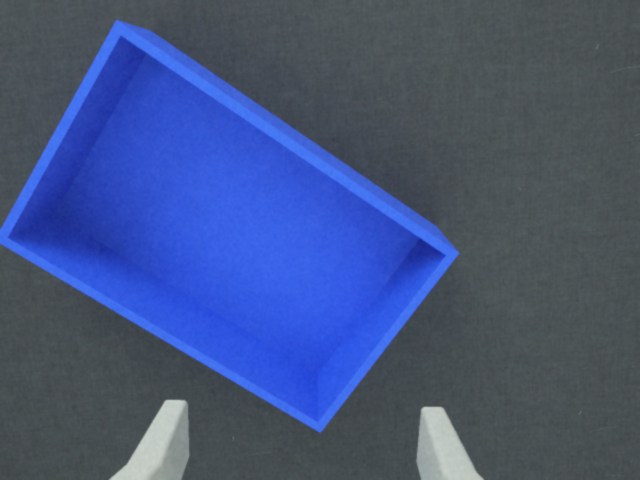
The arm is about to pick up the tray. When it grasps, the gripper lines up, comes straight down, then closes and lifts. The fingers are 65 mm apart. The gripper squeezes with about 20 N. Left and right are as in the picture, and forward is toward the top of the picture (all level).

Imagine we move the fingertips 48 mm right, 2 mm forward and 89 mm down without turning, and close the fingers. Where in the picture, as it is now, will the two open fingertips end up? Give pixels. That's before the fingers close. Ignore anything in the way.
(344, 305) and (494, 309)

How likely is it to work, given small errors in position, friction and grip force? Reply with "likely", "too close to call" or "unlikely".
unlikely

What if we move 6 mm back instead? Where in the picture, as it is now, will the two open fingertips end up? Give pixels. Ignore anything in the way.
(189, 448) and (417, 454)

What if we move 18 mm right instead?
(250, 430) and (480, 435)
